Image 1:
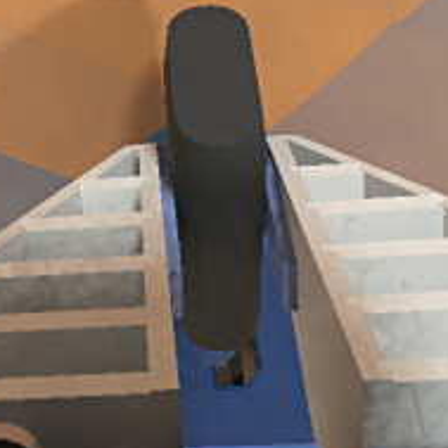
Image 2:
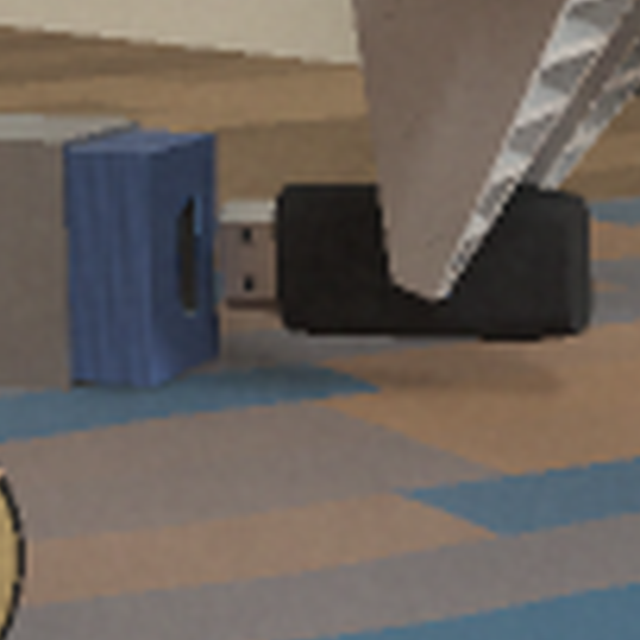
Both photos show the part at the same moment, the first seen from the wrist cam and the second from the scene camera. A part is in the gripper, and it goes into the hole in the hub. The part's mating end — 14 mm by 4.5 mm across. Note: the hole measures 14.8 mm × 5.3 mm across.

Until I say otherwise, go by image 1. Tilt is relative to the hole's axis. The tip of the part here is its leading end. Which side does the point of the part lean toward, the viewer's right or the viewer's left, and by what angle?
The viewer's left, 2°
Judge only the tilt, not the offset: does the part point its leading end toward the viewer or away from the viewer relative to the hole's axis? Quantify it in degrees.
Away, 2°
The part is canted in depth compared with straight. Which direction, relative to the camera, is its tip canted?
Away from the camera
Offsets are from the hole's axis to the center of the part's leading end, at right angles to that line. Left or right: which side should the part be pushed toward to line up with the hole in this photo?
right
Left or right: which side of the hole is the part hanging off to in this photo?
left
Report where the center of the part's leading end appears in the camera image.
(215, 313)
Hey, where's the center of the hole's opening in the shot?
(233, 330)
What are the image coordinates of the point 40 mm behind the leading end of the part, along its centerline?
(213, 120)
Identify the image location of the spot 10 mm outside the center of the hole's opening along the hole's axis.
(231, 289)
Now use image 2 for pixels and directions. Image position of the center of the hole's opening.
(187, 257)
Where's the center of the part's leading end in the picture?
(226, 256)
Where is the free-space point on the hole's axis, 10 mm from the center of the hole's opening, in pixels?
(258, 261)
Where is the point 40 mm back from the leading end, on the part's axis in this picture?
(518, 263)
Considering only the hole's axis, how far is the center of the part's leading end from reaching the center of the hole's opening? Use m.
0.005 m
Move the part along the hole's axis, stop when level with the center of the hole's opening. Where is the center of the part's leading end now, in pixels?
(194, 254)
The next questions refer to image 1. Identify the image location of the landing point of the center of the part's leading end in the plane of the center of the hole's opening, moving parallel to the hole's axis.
(216, 331)
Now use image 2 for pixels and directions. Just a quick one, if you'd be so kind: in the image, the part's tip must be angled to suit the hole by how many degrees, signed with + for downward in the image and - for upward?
-2°
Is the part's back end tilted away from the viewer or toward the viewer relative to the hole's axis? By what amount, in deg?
Toward, 2°
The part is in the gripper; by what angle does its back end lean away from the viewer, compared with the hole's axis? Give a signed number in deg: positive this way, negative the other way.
-2
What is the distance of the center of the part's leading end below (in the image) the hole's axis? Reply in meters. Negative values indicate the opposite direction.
0.000
